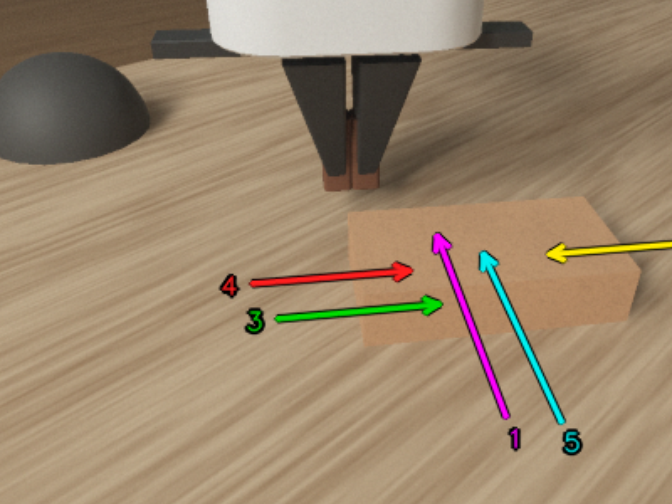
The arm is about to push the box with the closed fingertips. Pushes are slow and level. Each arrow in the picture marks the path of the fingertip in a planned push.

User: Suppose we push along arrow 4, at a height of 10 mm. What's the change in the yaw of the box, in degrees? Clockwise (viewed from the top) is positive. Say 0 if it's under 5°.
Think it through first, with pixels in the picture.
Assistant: The push goes from (252, 283) to (409, 270).
In the picture, it goes mostly right.
The center of mass is at (483, 265).
The push's line passes through the center of mass.
Pushing right, through the center of mass, slides it with almost no turn.
Answer: 0
